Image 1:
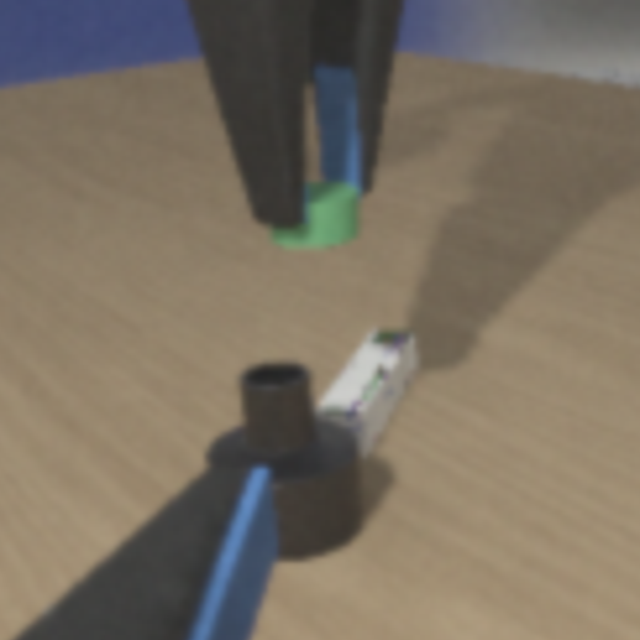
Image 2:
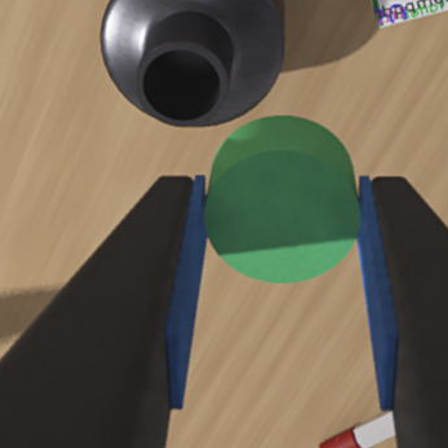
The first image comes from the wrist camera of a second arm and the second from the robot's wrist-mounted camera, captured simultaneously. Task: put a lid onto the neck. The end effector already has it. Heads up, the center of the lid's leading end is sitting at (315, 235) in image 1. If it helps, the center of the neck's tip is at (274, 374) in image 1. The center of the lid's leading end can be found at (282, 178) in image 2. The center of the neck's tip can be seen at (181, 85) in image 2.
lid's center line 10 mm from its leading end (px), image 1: (313, 198)
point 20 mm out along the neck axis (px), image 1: (268, 301)
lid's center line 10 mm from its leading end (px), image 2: (282, 212)
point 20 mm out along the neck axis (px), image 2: (168, 133)
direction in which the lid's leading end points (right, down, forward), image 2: [0.00, -0.38, 0.93]
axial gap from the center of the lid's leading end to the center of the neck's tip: 32.0 mm
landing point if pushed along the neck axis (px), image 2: (282, 95)
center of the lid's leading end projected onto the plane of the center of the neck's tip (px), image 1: (323, 348)
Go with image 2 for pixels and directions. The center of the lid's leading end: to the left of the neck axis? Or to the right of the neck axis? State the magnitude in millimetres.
right, 20.3 mm
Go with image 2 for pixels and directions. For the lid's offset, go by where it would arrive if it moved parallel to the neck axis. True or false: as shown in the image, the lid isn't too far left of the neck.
True
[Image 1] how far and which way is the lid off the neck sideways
13.5 mm right
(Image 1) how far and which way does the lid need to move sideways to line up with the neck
13.5 mm left
